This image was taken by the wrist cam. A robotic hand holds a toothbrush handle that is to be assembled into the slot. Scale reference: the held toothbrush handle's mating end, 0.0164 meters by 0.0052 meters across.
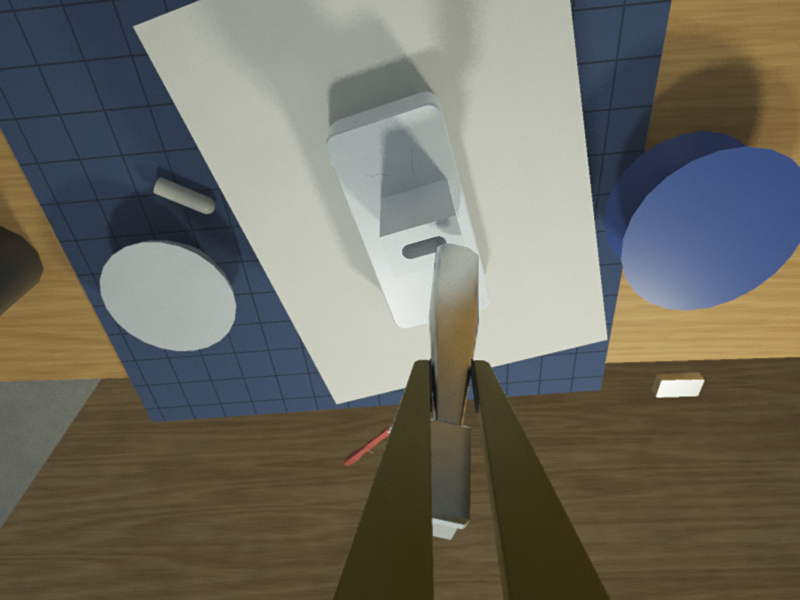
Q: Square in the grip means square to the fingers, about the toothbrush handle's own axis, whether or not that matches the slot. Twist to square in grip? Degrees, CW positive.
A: -12.5°
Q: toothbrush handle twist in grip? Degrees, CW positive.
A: +12.5°
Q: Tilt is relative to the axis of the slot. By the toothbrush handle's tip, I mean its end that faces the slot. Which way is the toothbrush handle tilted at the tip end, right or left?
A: Right
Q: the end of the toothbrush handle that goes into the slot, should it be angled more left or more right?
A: left
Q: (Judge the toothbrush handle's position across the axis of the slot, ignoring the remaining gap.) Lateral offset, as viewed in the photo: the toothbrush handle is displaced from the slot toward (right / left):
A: Right
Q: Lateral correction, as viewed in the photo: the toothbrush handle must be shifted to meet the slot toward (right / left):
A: Left
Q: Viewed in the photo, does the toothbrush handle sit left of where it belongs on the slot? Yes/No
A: No
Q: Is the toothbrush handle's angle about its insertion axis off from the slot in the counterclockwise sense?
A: No.
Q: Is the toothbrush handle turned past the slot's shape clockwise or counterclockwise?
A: clockwise
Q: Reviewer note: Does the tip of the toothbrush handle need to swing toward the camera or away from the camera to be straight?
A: The tip needs to swing 4.5° away from the camera.
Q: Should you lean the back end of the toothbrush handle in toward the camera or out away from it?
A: toward
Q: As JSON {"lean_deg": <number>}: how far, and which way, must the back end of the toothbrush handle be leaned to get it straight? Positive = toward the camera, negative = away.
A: {"lean_deg": 4.5}
